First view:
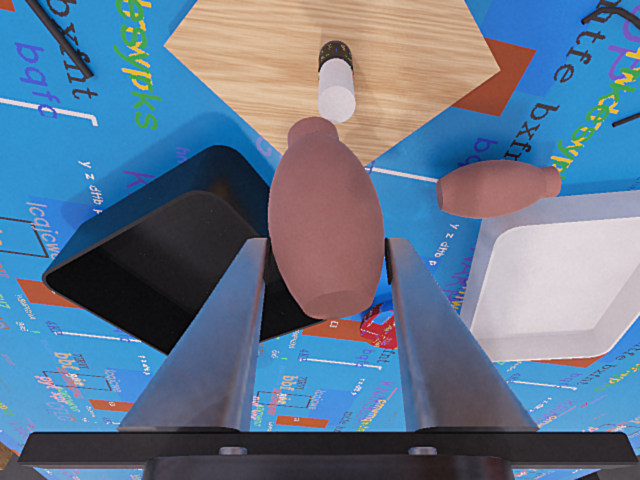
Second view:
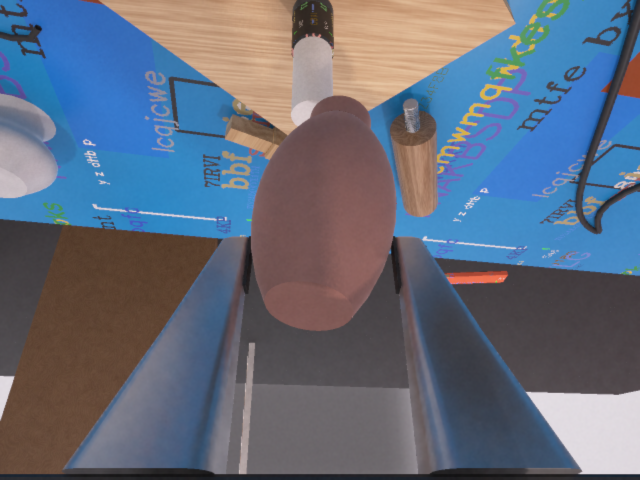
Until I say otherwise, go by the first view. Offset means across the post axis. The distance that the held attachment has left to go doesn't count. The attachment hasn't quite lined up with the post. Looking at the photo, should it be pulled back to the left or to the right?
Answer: It should be pulled back to the right.

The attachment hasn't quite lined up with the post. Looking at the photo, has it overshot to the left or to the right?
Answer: It has overshot to the left.

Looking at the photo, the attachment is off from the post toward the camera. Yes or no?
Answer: No

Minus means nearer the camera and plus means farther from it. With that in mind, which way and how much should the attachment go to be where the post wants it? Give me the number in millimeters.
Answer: -8.7 mm

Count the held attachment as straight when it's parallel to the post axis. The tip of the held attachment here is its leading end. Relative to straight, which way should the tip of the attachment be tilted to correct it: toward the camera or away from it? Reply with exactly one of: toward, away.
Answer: away

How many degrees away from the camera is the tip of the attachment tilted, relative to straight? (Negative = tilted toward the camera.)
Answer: -13°

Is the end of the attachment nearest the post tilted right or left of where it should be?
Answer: left

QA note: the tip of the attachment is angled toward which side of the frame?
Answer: Left
